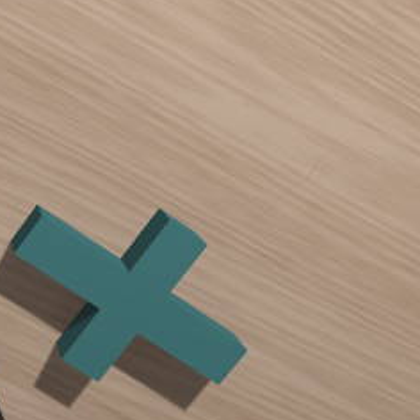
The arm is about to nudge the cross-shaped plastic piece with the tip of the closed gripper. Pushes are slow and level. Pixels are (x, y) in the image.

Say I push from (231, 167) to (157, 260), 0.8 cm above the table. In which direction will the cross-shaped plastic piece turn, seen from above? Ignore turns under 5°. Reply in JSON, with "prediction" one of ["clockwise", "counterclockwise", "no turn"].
{"prediction": "no turn"}
